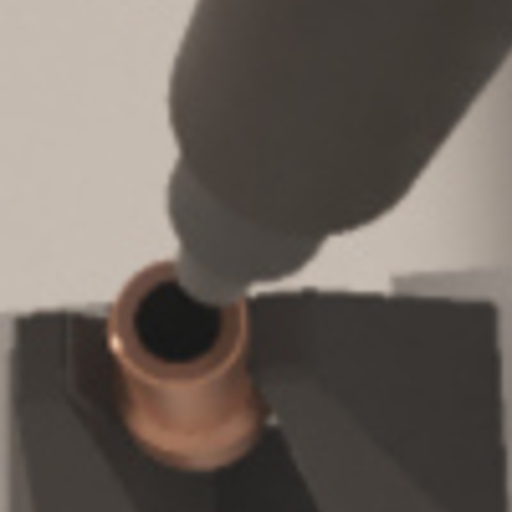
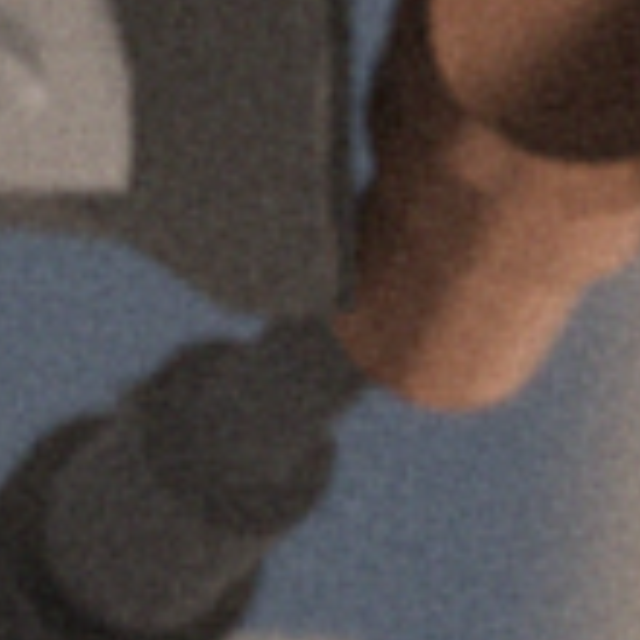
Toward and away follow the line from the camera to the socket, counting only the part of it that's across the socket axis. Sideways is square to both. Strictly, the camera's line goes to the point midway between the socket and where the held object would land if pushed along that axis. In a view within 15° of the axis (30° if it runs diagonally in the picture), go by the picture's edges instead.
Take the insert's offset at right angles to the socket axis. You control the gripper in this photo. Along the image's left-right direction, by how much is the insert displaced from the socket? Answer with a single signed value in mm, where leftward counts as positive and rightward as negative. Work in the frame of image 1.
-3.9 mm
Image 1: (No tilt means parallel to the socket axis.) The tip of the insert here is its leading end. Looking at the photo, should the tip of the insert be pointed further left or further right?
It should be pointed further right.
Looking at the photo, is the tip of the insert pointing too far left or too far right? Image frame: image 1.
It's pointing too far left.
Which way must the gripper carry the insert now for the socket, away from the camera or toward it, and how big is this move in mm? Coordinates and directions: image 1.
Toward the camera, 1.1 mm.
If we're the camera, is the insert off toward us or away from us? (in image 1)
away from us
